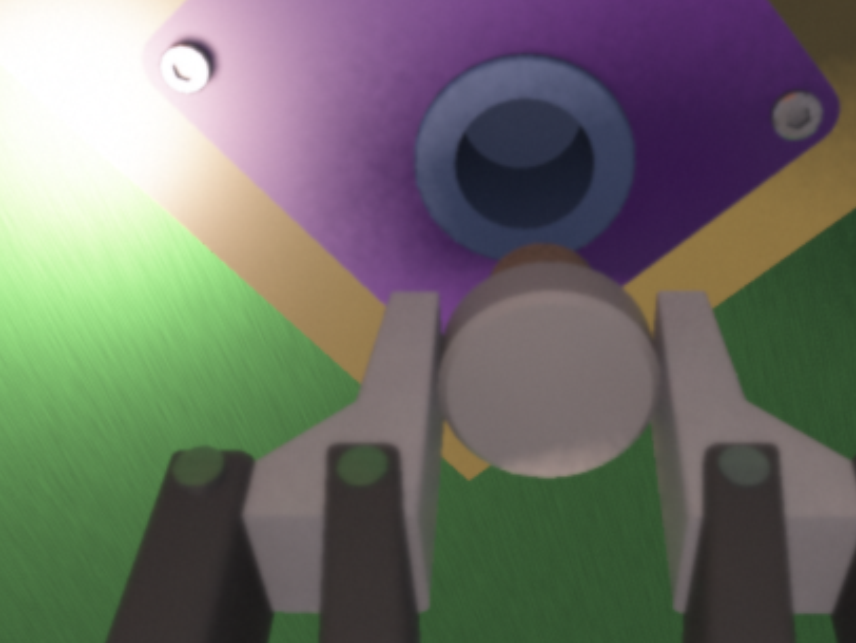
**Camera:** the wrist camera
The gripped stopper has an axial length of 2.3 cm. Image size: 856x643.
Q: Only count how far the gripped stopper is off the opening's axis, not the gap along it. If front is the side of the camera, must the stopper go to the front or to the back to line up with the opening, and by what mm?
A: To the front, 15.2 mm.

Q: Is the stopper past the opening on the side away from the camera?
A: Yes

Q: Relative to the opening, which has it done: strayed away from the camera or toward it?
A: away

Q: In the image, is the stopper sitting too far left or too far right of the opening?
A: Right

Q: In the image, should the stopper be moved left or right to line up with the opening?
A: Left
